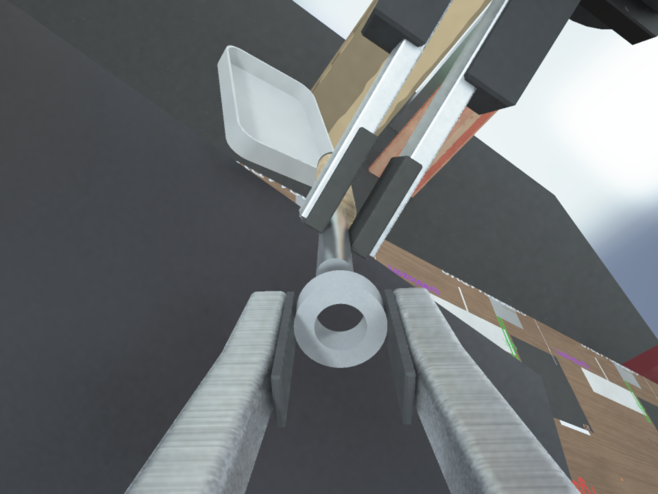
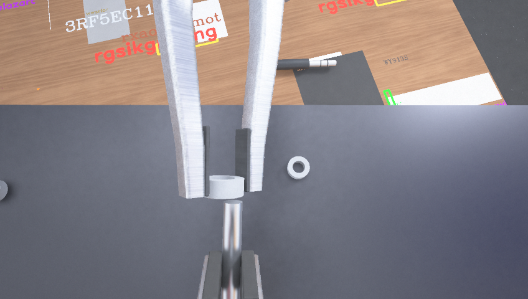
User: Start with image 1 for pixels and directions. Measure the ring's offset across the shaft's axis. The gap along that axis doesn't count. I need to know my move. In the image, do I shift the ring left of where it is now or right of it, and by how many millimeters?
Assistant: Left of it, 0.9 mm

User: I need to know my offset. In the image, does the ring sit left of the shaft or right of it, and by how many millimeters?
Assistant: Right of it, 0.9 mm

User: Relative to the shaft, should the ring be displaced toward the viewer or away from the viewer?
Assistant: Toward the viewer
